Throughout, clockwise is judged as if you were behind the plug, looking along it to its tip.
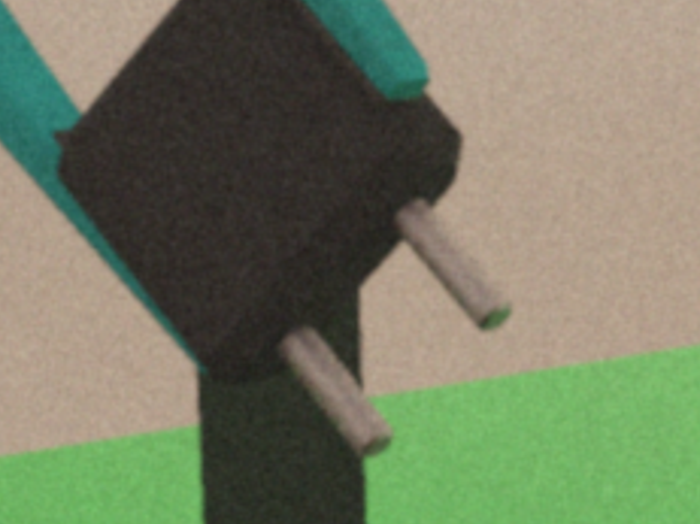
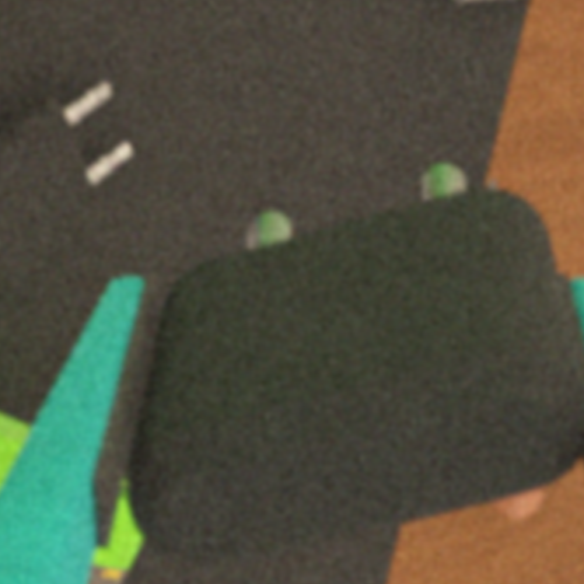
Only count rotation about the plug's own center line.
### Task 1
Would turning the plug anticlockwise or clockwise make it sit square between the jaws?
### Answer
clockwise
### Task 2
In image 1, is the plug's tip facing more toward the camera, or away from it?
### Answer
toward
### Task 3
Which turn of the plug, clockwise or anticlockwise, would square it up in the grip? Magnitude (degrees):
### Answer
17 degrees clockwise
